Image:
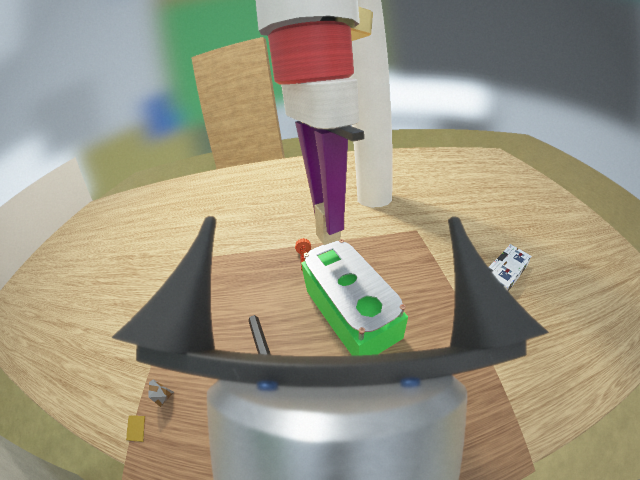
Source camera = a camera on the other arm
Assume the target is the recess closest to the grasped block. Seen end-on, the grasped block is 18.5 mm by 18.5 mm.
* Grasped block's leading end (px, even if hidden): x=328, y=237
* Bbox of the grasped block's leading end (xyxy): [317, 230, 339, 245]
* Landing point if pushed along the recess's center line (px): x=329, y=256
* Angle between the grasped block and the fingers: 4°
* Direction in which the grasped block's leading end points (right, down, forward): [0.03, 0.77, 0.64]
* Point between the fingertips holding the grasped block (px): x=329, y=223
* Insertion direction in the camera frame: [0.07, 0.77, 0.63]
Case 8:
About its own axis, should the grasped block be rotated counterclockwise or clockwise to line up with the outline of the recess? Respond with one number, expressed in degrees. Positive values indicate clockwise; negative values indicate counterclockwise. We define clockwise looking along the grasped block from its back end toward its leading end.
-2
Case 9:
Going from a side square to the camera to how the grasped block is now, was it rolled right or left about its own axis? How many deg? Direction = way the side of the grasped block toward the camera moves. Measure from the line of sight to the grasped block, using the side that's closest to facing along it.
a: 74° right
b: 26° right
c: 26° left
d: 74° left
b
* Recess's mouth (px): x=329, y=256
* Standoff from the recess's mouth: 26.4 mm
